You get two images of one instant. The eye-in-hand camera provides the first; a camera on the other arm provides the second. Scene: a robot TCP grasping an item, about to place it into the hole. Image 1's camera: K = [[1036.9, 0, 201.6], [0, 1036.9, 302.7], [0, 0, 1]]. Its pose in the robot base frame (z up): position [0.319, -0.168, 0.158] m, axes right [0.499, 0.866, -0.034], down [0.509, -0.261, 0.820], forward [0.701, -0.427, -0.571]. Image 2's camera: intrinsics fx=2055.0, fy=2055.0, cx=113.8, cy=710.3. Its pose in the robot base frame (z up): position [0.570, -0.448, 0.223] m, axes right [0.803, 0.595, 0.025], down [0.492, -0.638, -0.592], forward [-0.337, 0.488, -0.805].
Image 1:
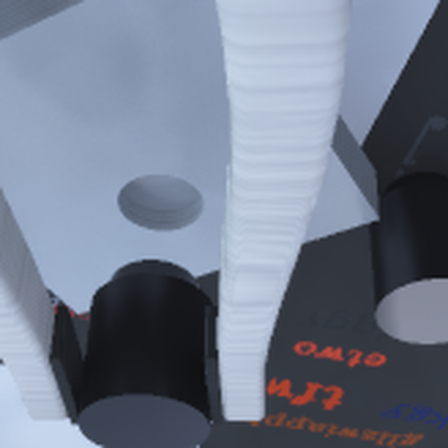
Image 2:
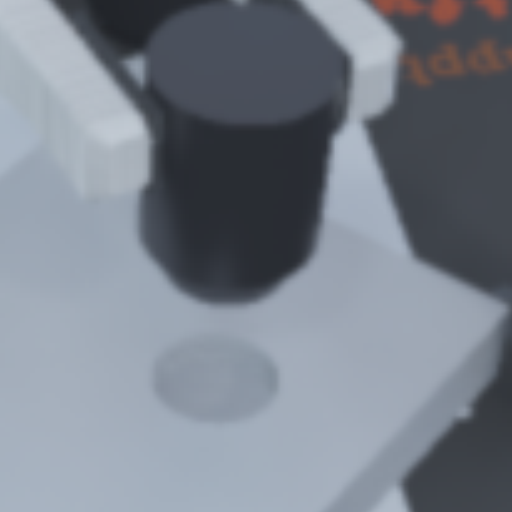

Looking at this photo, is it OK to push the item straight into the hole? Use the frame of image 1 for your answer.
Yes. It's lined up and straight, so slide it straight in.
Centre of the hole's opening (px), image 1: [160, 203]
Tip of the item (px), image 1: [154, 285]
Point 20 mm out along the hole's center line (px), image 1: [155, 279]
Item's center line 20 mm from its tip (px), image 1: [148, 370]
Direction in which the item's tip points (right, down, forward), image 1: [0.03, -0.82, 0.57]
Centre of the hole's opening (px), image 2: [215, 377]
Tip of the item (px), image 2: [225, 262]
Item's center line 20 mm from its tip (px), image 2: [236, 141]
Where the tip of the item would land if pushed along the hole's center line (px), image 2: [214, 377]
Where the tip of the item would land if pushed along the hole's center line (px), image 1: [160, 203]
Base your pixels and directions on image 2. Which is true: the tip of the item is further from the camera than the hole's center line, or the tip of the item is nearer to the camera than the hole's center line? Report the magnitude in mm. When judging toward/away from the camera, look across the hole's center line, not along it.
Nearer, 0.1 mm
